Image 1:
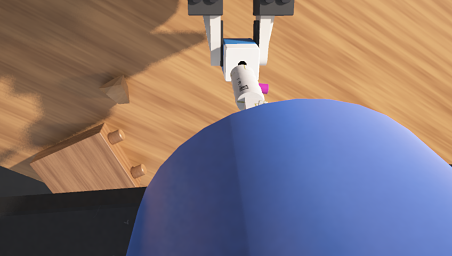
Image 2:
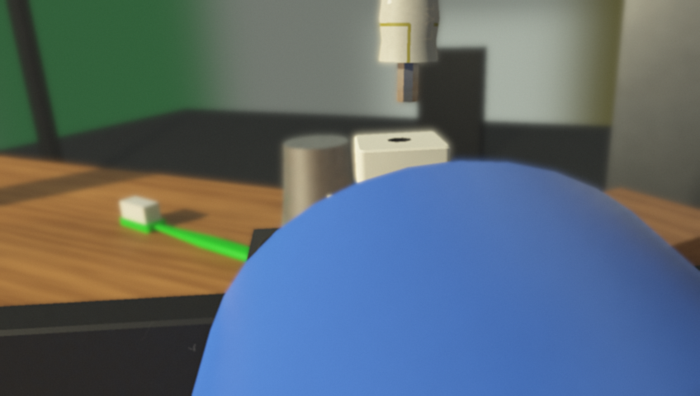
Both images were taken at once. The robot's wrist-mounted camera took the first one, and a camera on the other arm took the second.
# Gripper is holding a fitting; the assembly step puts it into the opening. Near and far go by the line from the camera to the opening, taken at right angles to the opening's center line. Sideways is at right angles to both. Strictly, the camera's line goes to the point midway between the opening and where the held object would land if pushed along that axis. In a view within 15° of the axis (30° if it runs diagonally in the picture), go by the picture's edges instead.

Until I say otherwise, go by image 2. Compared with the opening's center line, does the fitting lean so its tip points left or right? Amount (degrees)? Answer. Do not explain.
3 deg left
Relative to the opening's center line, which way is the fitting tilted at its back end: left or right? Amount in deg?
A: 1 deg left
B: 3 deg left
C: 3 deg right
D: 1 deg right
C
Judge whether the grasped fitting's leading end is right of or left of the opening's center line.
Right
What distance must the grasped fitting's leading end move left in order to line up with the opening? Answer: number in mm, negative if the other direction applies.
2
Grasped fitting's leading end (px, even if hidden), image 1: [240, 70]
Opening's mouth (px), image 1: [242, 65]
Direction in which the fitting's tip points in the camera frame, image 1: [-0.05, -0.44, 0.90]
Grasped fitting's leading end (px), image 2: [407, 101]
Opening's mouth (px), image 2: [399, 139]
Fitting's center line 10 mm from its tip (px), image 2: [408, 47]
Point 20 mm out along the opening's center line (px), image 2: [397, 32]
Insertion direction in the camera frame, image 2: [0.04, 0.96, 0.29]
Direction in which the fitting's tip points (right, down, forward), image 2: [0.00, 0.96, 0.29]
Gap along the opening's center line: 7 mm
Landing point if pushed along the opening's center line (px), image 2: [407, 139]
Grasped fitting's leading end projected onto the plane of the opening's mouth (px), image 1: [238, 65]
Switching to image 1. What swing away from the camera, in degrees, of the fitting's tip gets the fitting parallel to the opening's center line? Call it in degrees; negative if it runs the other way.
-1
